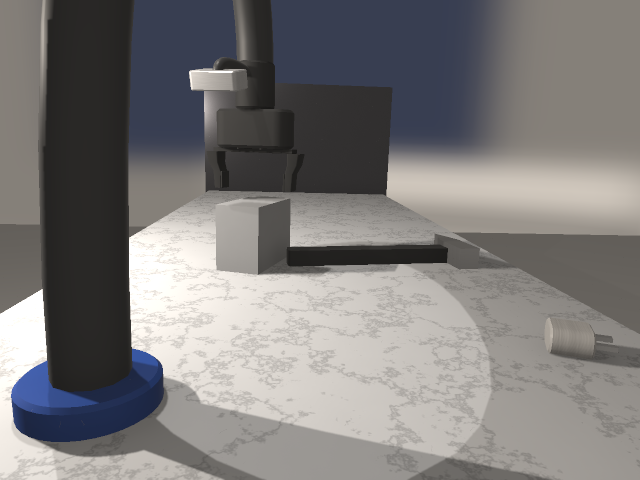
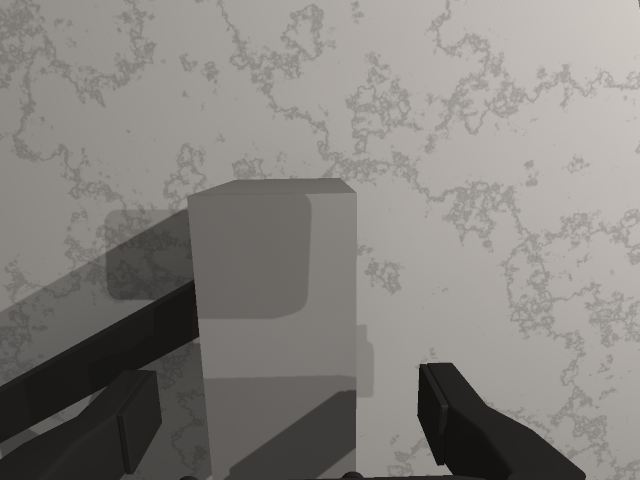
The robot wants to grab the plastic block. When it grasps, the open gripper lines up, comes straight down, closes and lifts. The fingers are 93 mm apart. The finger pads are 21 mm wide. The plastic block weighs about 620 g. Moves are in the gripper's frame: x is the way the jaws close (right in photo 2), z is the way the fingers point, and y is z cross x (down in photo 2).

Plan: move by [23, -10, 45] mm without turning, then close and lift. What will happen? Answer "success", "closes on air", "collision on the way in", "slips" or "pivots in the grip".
collision on the way in

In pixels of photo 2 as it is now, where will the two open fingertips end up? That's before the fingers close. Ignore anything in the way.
[244, 316] and [442, 312]

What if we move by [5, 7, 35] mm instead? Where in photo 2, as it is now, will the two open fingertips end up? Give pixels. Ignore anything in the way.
[201, 363] and [407, 358]

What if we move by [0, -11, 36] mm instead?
[188, 324] and [397, 319]

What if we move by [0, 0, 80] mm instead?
[214, 309] and [380, 306]

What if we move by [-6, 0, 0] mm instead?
[141, 397] and [400, 391]

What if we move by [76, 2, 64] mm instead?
[352, 321] and [528, 317]

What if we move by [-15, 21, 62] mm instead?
[181, 360] and [357, 356]

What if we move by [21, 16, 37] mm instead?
[239, 377] and [440, 372]

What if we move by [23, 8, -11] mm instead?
[219, 435] and [492, 427]
